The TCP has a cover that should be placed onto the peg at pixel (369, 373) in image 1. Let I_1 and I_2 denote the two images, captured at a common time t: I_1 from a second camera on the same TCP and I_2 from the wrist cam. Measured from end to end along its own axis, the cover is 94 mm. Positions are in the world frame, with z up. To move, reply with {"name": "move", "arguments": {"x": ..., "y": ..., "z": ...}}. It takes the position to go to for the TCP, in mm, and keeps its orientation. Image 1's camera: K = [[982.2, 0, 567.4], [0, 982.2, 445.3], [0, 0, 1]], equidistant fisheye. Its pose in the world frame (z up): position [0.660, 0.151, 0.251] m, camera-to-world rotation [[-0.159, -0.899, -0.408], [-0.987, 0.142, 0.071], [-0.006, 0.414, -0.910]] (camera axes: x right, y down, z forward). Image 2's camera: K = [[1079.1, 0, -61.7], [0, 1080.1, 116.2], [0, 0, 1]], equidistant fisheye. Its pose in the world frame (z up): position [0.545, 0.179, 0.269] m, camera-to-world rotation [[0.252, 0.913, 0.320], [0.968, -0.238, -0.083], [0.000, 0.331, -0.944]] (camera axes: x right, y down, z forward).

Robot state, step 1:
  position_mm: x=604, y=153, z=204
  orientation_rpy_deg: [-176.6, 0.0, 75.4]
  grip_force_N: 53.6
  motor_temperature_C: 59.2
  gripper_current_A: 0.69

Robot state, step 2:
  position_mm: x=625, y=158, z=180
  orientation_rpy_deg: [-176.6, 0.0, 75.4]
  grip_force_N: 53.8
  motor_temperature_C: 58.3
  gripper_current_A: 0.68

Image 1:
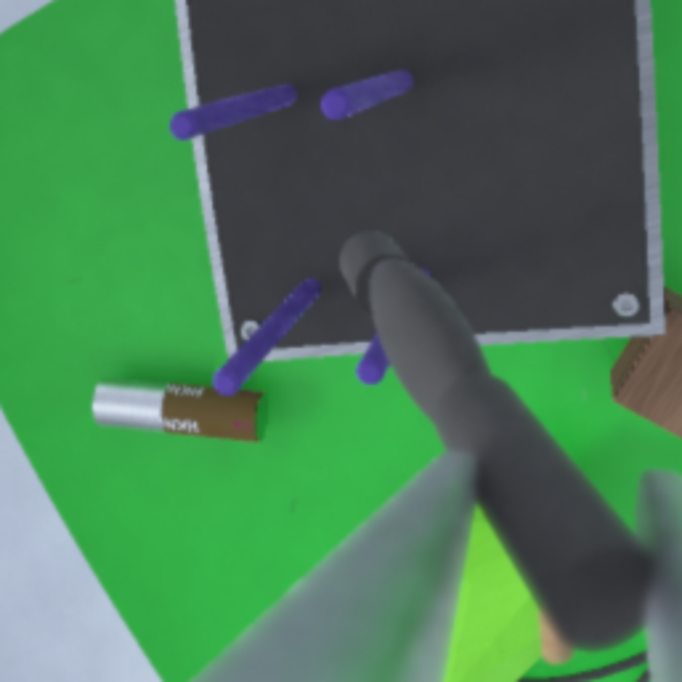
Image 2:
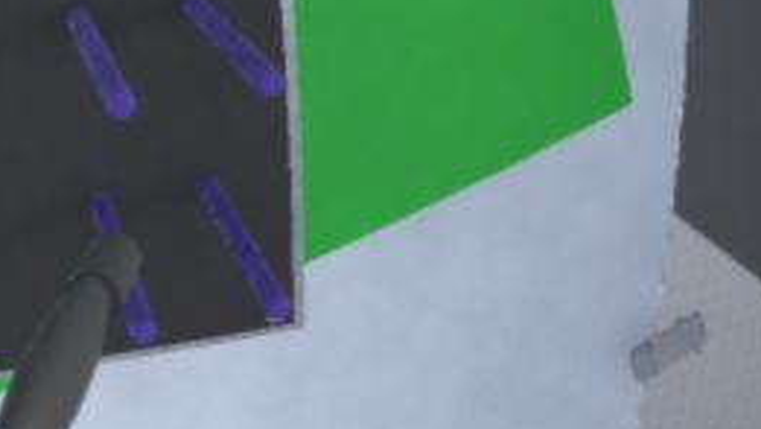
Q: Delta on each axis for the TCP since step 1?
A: x=21, y=5, z=-24
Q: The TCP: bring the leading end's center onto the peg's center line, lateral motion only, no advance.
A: {"name": "move", "arguments": {"x": 603, "y": 165, "z": 180}}
